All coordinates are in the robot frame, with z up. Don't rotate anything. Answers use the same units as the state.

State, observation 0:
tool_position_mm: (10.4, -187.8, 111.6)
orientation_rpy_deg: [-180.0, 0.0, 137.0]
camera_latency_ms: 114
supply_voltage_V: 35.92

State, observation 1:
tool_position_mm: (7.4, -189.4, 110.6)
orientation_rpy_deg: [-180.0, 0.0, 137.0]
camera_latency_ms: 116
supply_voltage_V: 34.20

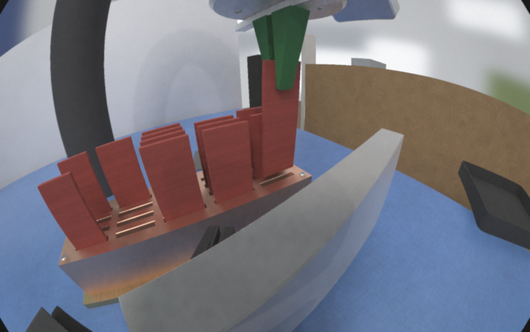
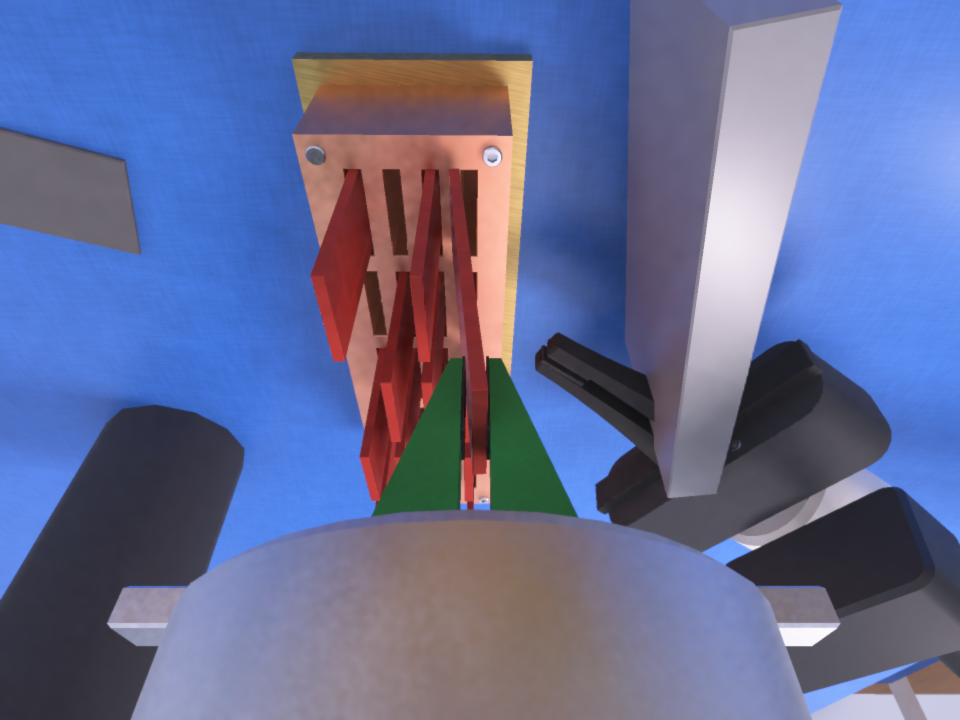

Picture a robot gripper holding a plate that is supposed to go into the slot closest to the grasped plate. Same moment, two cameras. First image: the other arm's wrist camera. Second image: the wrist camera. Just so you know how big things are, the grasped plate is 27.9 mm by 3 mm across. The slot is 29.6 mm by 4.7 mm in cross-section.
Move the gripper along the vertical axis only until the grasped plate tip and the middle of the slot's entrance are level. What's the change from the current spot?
(0.0, 0.0, -3.7)
